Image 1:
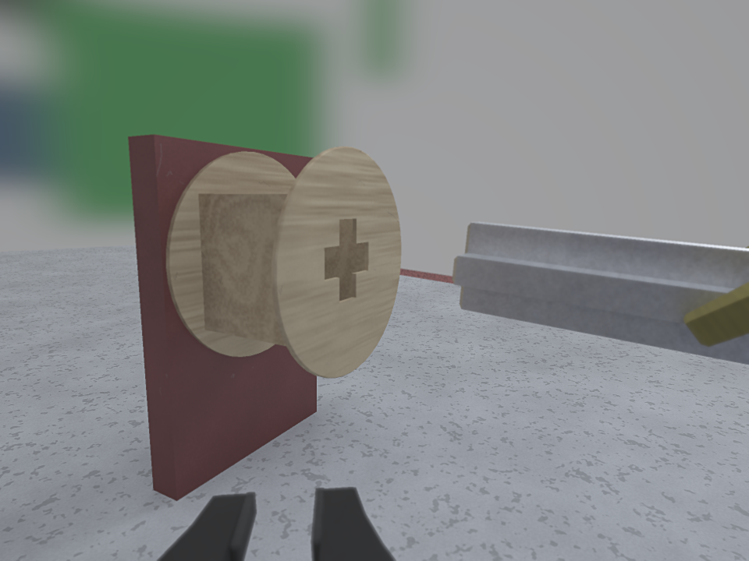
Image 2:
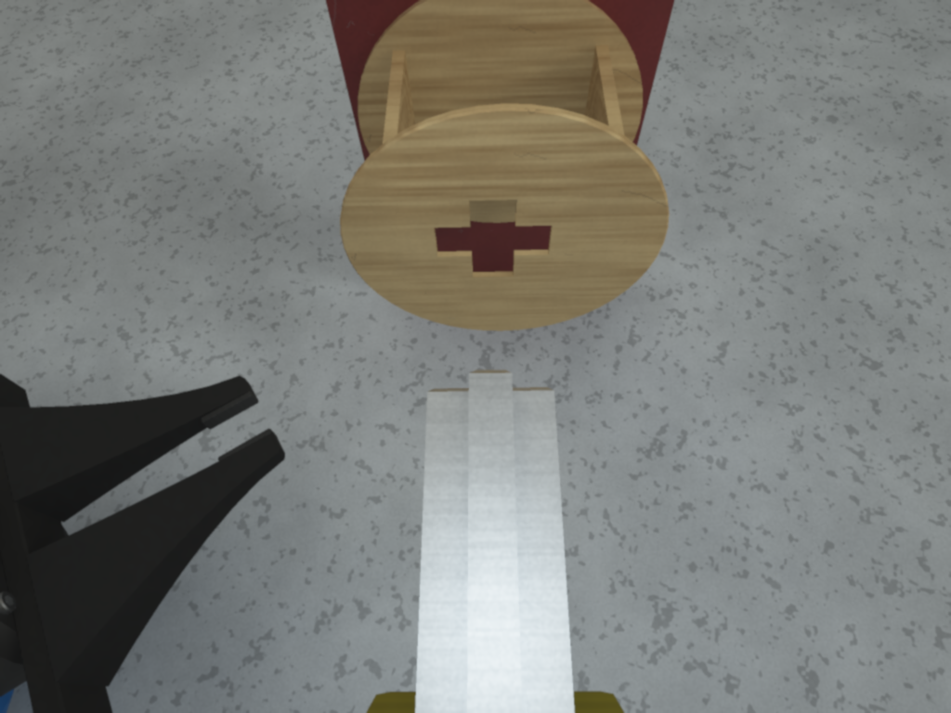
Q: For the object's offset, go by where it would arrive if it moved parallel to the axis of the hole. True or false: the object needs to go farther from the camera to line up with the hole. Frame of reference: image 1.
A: True

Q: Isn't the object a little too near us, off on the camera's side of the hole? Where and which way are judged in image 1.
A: Yes

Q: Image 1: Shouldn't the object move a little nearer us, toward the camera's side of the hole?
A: No

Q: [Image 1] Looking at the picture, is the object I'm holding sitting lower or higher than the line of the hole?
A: higher

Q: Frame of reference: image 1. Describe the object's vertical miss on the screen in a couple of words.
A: Too far up

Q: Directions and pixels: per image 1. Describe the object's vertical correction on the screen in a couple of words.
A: Move it down

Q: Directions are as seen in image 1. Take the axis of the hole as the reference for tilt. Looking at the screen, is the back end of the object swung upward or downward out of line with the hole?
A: downward

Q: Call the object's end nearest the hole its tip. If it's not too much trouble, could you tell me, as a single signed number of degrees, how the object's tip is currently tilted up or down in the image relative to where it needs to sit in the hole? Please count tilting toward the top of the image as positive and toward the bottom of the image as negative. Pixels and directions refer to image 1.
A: +4°
